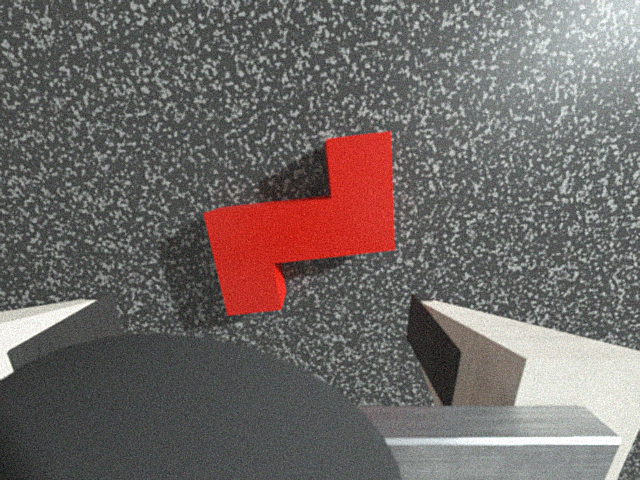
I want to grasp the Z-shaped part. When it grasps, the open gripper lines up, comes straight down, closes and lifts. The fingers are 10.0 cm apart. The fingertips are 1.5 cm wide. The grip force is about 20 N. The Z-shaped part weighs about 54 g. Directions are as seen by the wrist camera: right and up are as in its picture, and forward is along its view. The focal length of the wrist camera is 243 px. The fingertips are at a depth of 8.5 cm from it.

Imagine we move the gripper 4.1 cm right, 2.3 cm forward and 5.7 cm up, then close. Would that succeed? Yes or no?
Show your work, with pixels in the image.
Open fingertips: [256, 169] and [481, 172]
Their height above the table: 1.0 cm
Way in: clear.
The fingers overlap it by 0.9 cm from their tips.
Width at the pads: 2.6 cm
Once gripped, the pads press on it head-on.
Weight: about 54 g
Center of mass: [302, 227], 3.6 cm horizontally from the middle of where it's gripped
The pads can hold that.
Answer: Yes

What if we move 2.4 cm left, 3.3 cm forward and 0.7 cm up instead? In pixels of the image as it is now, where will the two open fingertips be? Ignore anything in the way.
[126, 281] and [334, 282]
